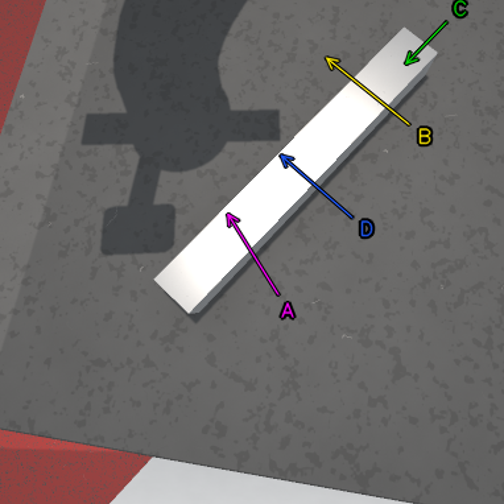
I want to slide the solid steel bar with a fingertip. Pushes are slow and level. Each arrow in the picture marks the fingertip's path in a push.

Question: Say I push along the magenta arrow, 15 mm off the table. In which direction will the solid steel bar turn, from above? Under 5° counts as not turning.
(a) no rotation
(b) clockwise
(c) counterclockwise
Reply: b
